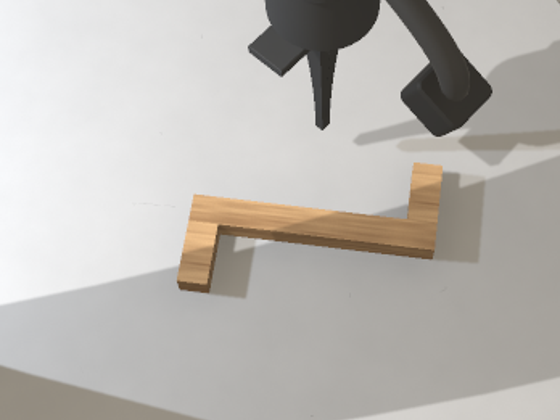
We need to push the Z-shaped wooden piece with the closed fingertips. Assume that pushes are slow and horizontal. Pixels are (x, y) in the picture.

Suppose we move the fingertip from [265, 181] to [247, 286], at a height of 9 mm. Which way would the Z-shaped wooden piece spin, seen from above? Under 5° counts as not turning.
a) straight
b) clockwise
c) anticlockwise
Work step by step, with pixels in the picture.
In the picture, it goes mostly down.
The center of mass is at [312, 226].
The push's line passes left of the center of mass.
Pushing down, left of the center of mass, turns it counterclockwise.
Answer: c
